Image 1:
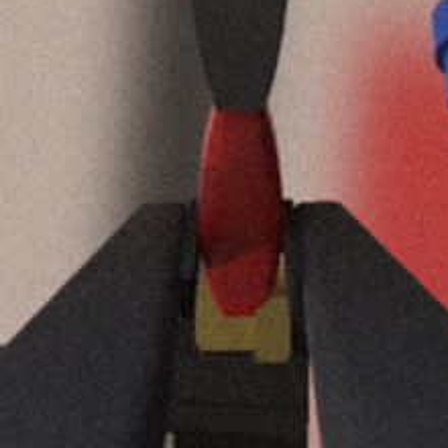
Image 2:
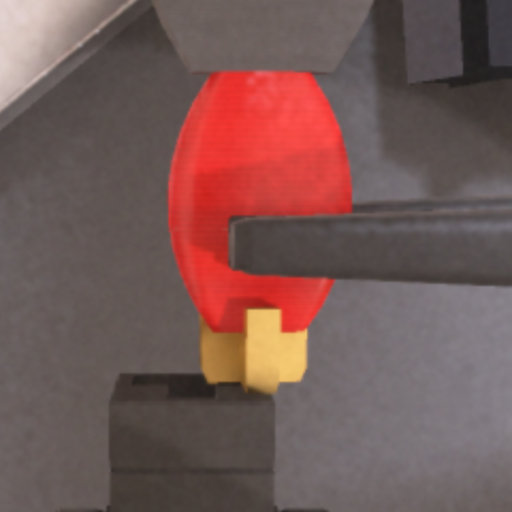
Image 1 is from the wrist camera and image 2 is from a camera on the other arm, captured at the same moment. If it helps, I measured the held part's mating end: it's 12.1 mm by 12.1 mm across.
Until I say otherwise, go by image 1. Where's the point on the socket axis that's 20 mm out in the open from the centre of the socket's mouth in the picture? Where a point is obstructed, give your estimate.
(242, 184)
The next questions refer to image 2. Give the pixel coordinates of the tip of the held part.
(255, 384)
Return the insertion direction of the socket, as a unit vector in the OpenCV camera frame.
[0.00, 0.96, 0.28]
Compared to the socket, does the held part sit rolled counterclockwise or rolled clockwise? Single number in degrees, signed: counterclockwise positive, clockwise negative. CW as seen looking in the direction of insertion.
4.2
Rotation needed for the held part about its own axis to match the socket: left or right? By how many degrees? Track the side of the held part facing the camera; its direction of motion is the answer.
4.2° left
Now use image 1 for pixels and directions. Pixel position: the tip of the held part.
(242, 344)
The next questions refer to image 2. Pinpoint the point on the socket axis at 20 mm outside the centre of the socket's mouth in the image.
(191, 206)
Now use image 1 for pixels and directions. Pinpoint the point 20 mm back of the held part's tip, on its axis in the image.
(241, 200)
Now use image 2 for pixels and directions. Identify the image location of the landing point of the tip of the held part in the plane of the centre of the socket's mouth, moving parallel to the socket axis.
(255, 385)
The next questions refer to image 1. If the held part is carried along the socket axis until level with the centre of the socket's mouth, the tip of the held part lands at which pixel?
(242, 345)
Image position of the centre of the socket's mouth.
(243, 322)
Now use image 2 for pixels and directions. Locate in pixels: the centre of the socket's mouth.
(191, 386)
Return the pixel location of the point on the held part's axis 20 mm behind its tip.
(258, 204)
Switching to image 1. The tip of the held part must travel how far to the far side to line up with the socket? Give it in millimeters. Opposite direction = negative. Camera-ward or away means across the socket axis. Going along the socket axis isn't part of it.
7.3
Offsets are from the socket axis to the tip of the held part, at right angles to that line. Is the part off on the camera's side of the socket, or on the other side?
the camera's side
